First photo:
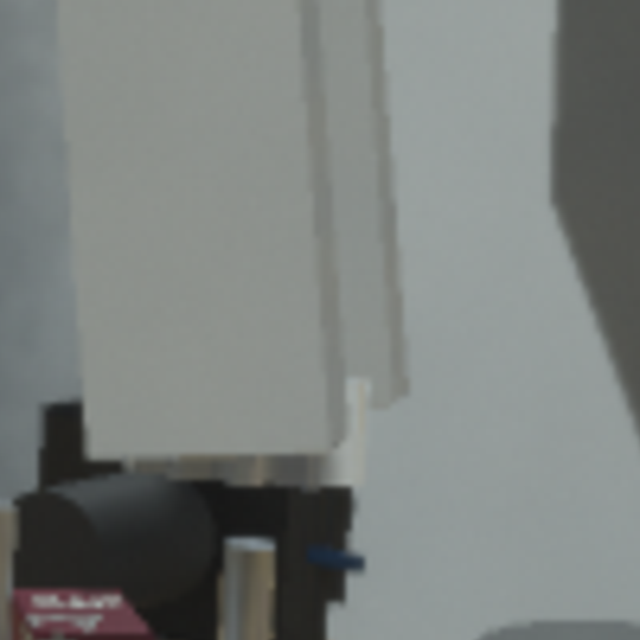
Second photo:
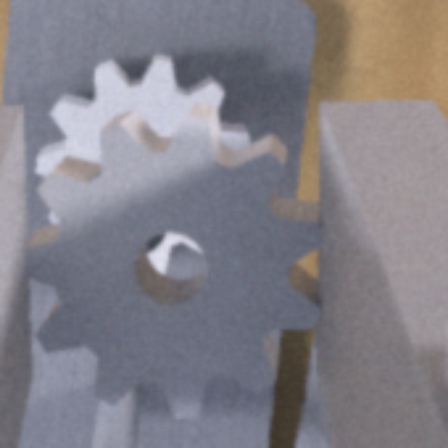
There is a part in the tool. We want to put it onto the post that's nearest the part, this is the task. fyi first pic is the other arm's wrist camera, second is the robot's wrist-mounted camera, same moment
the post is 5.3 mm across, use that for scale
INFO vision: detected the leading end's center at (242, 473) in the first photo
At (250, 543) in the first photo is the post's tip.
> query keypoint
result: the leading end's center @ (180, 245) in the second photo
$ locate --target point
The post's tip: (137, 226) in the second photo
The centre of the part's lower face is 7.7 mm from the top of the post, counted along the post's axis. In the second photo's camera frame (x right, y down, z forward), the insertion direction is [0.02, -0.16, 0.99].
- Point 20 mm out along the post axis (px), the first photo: (262, 347)
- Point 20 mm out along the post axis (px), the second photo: (133, 267)
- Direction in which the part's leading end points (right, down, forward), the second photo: [0.11, -0.18, 0.98]
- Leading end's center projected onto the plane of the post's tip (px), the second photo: (179, 231)
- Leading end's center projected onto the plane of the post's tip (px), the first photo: (237, 550)
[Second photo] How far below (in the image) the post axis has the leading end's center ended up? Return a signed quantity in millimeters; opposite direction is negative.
0.4
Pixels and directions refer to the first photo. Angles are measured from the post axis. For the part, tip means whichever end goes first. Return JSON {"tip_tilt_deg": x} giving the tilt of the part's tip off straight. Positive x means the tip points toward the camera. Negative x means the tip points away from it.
{"tip_tilt_deg": 5.1}
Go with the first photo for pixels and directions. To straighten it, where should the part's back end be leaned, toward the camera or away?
It should be leaned toward the camera.
